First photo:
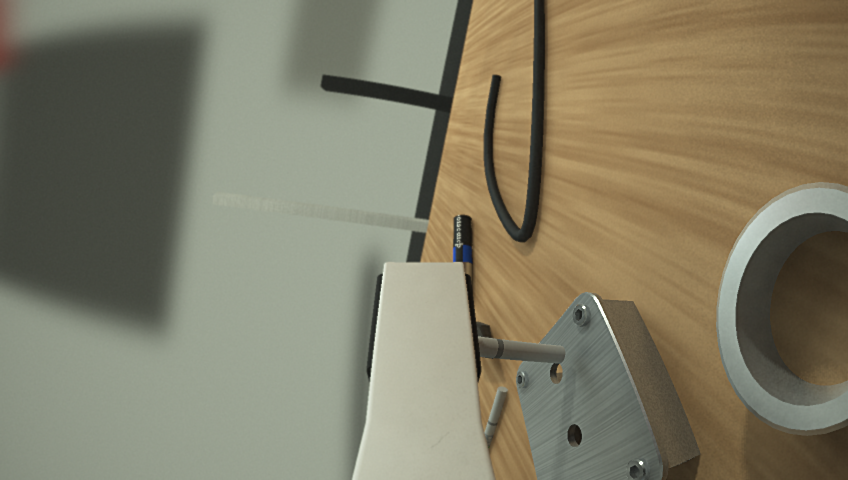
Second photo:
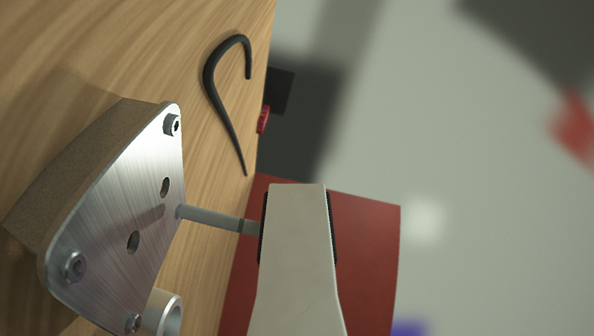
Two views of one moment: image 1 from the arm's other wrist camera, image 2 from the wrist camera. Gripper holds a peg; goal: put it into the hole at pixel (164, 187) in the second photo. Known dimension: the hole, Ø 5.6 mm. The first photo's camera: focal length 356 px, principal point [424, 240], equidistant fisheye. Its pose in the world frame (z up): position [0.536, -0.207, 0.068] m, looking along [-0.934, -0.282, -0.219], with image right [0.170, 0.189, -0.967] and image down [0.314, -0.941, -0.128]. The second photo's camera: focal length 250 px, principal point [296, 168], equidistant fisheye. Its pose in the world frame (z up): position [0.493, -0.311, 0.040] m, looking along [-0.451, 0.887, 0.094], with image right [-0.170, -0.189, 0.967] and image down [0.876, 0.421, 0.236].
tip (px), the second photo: [182, 210]
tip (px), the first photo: [559, 354]
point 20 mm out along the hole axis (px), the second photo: [241, 208]
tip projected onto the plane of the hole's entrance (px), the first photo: [572, 354]
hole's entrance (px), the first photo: [556, 373]
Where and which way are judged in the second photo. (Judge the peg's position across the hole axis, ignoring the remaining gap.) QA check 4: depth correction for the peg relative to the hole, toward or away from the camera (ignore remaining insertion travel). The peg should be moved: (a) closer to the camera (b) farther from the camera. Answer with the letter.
a
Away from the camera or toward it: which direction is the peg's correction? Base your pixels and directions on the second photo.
Toward the camera.
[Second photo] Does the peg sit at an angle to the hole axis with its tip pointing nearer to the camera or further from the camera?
nearer
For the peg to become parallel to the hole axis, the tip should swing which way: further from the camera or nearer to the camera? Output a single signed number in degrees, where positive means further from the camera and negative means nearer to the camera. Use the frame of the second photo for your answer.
5
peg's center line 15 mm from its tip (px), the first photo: [502, 349]
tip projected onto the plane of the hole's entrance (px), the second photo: [169, 206]
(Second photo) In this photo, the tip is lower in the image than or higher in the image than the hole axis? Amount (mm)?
lower, 4.4 mm
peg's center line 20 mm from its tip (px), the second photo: [253, 228]
